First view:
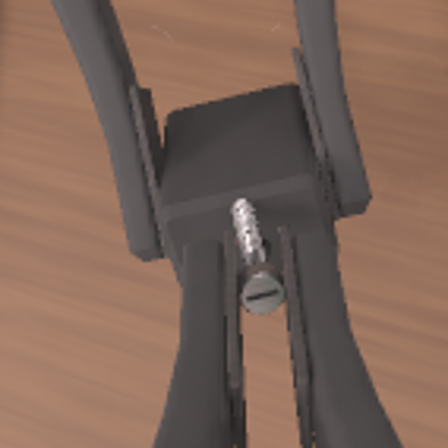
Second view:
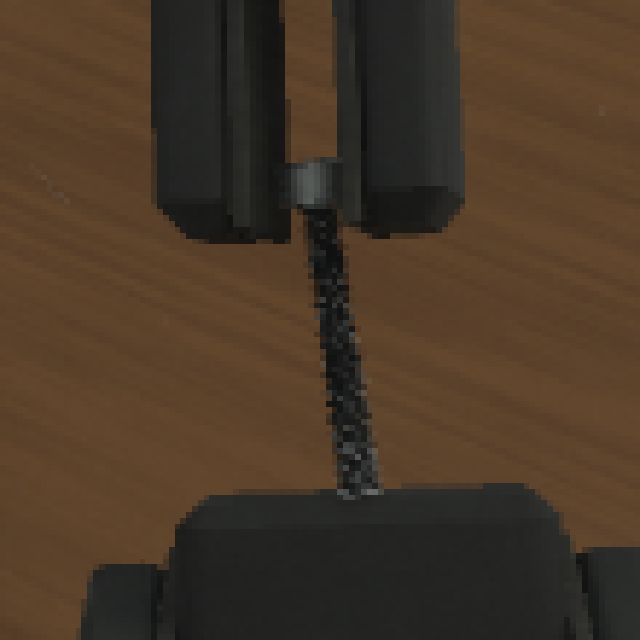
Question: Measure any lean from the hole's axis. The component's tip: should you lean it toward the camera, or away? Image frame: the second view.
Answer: toward
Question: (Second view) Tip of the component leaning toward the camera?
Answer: No
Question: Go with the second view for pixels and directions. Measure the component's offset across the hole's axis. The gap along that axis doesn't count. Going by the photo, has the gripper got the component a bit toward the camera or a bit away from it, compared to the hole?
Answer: A bit toward the camera, 7.5 mm.
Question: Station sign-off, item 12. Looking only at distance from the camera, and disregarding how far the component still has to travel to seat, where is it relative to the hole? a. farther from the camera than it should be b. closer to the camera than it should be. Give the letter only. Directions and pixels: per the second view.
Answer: b
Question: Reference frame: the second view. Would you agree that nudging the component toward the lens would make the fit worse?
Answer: Yes
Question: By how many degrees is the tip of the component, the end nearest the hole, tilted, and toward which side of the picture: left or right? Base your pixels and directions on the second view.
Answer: 6° to the right
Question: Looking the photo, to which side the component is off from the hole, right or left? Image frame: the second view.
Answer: Right
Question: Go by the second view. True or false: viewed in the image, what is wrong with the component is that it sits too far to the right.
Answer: True
